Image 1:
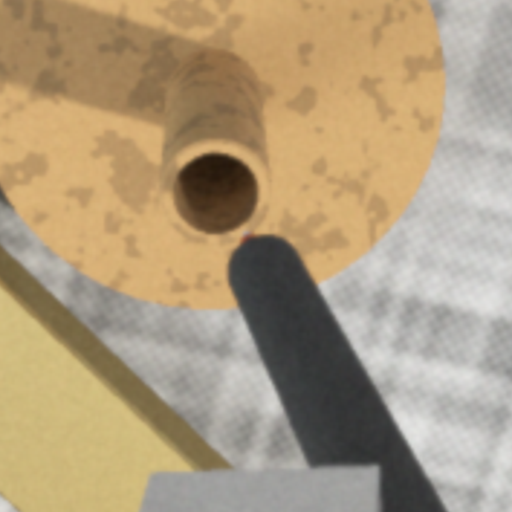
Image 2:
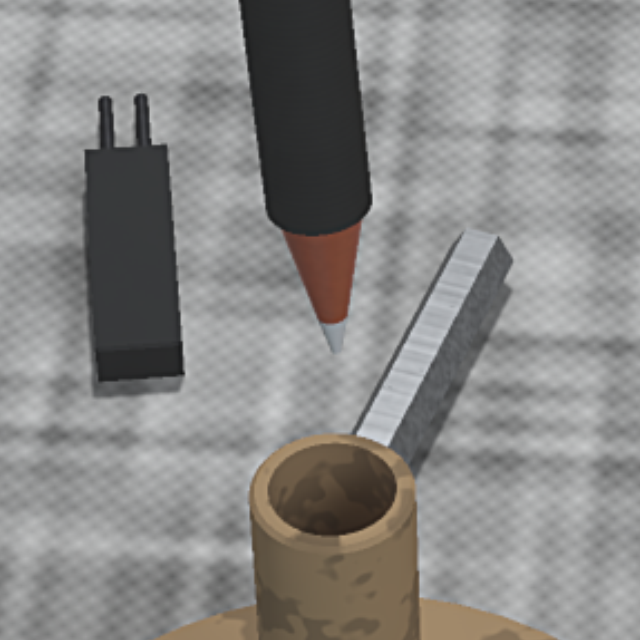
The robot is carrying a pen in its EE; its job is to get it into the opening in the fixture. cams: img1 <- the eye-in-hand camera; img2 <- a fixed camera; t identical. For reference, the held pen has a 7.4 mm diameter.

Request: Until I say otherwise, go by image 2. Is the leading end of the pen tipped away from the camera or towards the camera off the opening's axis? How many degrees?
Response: 6.3° towards

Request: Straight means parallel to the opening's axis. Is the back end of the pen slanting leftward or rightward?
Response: It slants leftward.

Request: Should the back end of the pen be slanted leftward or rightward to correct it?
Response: It should be slanted rightward.

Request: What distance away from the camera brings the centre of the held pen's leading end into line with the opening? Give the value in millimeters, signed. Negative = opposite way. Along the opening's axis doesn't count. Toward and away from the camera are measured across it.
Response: -3.1

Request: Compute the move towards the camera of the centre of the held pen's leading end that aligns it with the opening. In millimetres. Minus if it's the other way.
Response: 3.1
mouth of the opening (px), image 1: (216, 193)
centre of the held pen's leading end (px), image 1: (246, 234)
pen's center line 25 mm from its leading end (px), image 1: (283, 308)
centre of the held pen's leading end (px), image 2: (336, 350)
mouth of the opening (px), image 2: (332, 489)
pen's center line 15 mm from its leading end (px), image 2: (316, 179)
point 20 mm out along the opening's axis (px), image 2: (322, 287)
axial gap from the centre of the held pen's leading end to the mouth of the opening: 10.8 mm
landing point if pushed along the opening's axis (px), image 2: (341, 457)
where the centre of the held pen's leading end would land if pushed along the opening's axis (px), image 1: (244, 203)

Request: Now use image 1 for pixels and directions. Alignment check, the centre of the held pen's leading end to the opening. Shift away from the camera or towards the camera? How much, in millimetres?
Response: 1.3 mm towards
